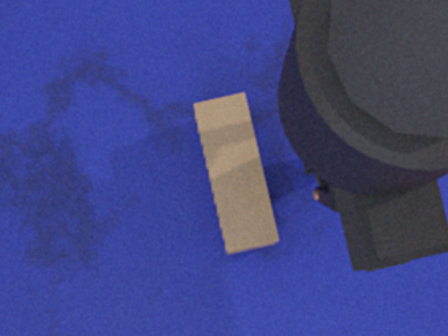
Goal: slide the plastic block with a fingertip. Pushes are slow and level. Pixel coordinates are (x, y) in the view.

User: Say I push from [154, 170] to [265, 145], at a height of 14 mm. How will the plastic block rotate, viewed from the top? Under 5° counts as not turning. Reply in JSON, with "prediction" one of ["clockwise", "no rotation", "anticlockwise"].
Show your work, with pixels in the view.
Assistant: In the view, it goes mostly right.
The center of mass is at [235, 176].
The push's line passes above the center of mass.
Pushing right, above the center of mass, turns it clockwise.
Answer: {"prediction": "clockwise"}
